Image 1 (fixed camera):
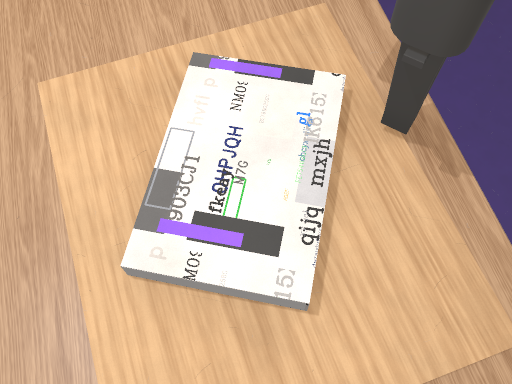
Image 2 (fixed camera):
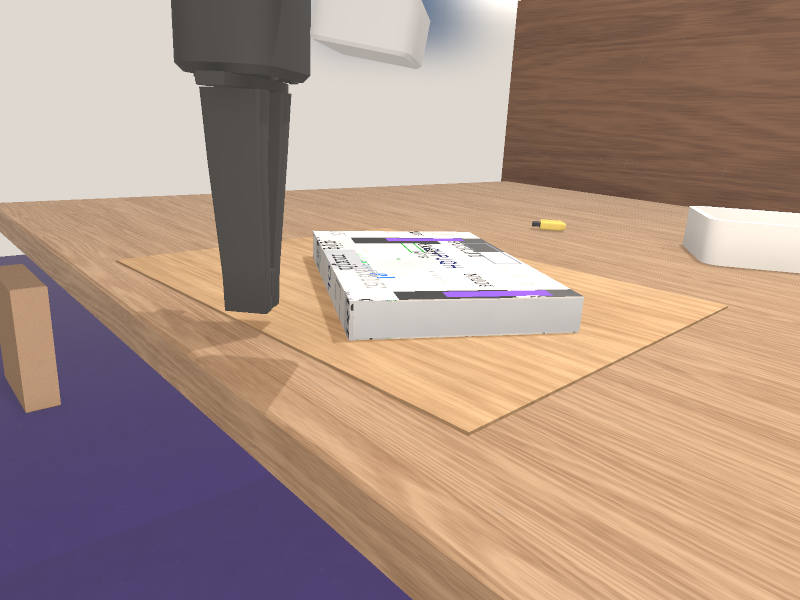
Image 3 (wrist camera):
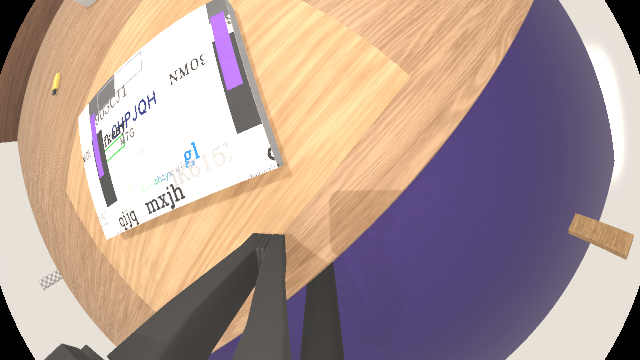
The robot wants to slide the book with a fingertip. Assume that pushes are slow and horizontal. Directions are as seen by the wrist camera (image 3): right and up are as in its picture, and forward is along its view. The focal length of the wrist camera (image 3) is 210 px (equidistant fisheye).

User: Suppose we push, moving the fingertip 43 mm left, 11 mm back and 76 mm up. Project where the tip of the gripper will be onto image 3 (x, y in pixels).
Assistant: (204, 138)

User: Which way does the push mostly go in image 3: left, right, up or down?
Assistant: up

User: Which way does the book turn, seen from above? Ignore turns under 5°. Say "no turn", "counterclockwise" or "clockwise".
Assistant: counterclockwise
